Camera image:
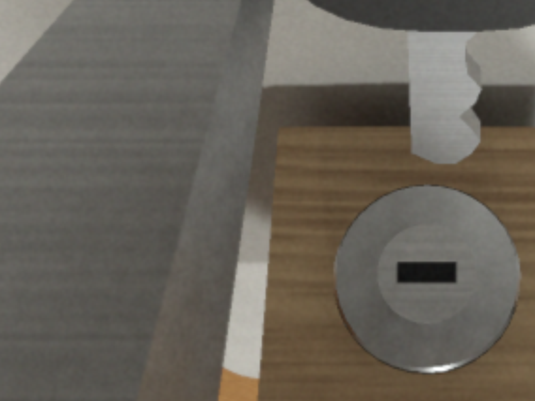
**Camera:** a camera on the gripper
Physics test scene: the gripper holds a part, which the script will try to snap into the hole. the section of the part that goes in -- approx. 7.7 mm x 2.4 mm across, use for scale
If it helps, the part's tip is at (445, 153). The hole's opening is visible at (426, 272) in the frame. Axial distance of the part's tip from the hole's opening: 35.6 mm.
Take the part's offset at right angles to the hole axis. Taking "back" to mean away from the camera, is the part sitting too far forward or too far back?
too far back

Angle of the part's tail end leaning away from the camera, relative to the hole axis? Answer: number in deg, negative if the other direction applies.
0

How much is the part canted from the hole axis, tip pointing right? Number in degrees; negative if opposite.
0

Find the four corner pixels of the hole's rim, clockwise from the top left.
(397, 262), (456, 262), (457, 283), (396, 283)

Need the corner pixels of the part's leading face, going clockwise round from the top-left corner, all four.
(435, 143), (455, 143), (456, 163), (435, 163)

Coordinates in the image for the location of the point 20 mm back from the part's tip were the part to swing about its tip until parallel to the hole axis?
(448, 75)
